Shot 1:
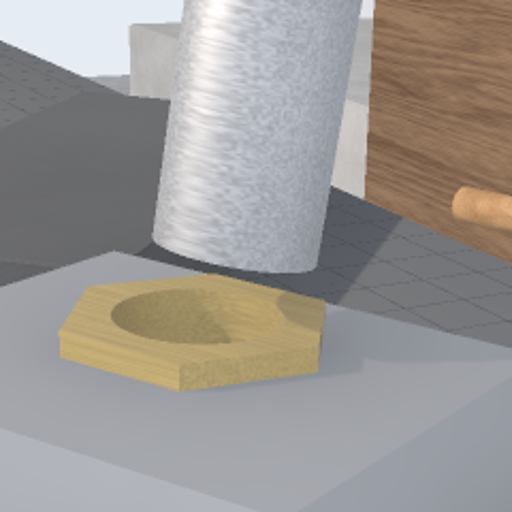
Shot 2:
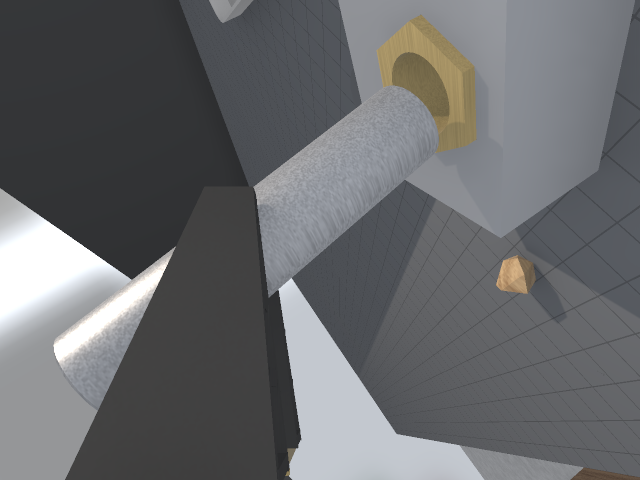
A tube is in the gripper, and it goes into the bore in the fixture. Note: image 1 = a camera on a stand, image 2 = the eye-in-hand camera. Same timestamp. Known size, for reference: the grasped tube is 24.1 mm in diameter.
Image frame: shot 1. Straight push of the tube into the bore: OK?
No. Tilt the tube's rear end 8° left and 4° to the near side, pivoting on its tip. Shift the tube 5.3 mm left and 1.9 mm to the near side. Then slide it straight in.
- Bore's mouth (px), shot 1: [198, 315]
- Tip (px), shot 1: [235, 250]
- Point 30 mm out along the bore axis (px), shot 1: [198, 108]
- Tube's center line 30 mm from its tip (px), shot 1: [267, 39]
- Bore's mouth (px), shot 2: [418, 95]
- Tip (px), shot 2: [405, 124]
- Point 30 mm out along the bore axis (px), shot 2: [335, 143]
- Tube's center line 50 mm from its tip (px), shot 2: [272, 232]
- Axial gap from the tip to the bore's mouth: 9.4 mm
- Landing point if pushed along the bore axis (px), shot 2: [430, 109]
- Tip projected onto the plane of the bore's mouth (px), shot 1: [234, 311]
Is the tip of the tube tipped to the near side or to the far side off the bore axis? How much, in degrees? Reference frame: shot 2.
Far side, 5°
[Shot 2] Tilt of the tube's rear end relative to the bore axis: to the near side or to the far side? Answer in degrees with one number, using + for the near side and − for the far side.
5
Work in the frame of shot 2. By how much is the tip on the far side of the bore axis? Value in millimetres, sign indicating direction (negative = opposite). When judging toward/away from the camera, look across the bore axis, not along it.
-2.2
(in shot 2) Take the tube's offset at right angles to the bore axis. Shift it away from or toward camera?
Away
